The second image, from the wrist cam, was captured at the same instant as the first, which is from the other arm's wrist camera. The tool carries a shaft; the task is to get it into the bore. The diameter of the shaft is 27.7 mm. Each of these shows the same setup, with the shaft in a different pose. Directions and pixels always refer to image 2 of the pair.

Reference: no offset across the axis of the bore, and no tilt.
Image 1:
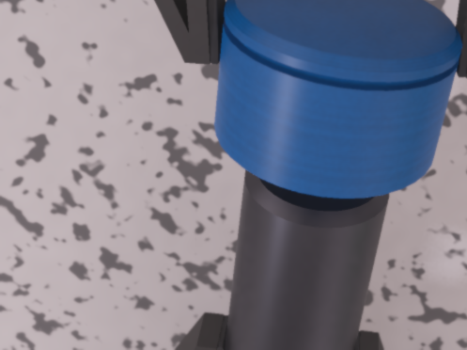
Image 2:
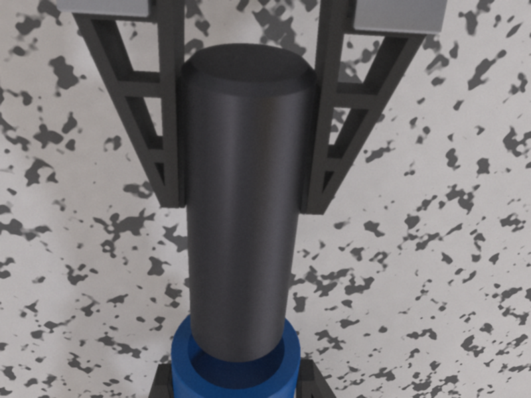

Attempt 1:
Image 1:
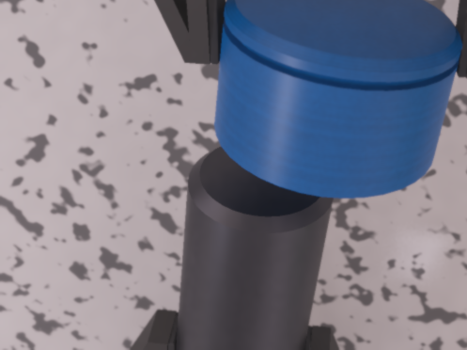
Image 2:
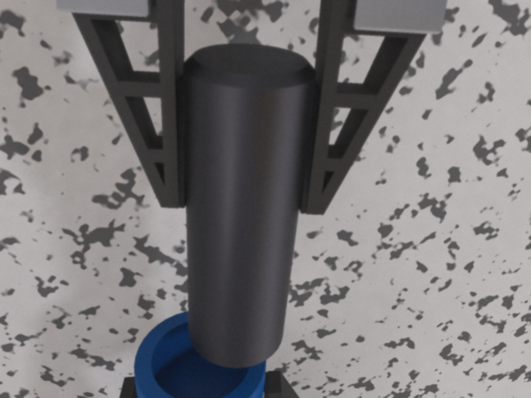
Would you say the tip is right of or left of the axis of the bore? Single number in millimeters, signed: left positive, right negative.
-10.3
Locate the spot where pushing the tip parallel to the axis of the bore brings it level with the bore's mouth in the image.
(234, 358)
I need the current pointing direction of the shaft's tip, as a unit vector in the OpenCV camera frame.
[-0.06, 0.85, 0.52]

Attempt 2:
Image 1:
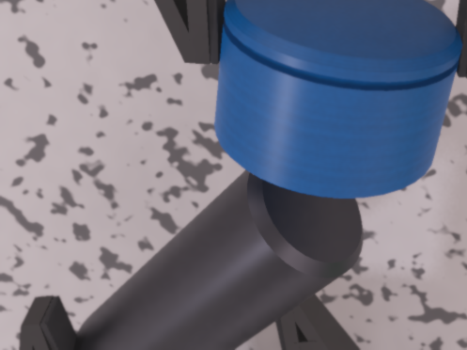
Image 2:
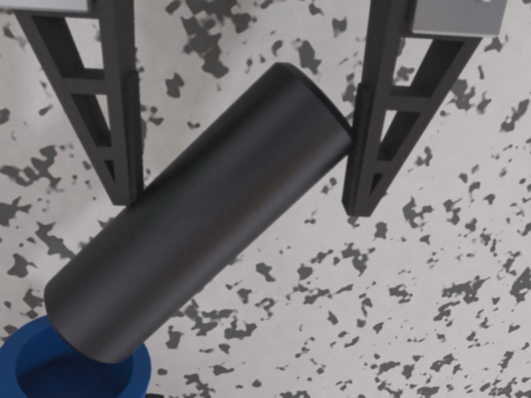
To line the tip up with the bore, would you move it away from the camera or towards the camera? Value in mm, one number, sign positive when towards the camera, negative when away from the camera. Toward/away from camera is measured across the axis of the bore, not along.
-0.7
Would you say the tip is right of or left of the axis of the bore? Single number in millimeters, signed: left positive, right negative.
0.1
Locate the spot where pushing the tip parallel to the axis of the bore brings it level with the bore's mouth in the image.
(76, 365)
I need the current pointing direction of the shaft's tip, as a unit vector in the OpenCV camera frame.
[-0.73, 0.68, 0.10]

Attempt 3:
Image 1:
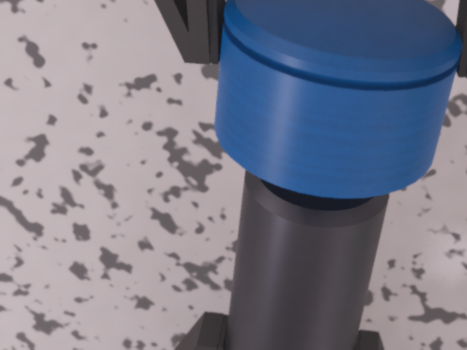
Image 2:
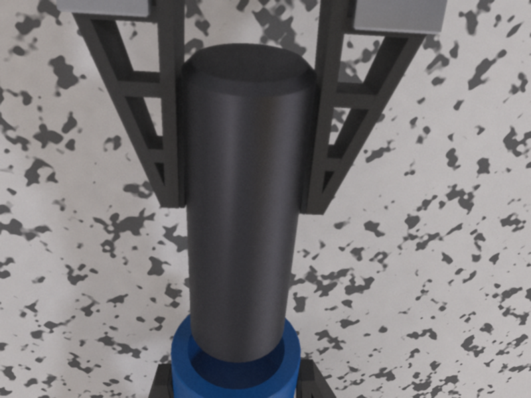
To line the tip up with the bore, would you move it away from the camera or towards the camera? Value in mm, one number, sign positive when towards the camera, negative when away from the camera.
0.0
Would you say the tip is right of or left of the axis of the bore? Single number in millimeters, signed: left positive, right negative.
0.0
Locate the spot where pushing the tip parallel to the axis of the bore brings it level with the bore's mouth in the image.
(236, 345)
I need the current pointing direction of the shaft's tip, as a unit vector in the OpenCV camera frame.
[-0.06, 0.82, 0.57]
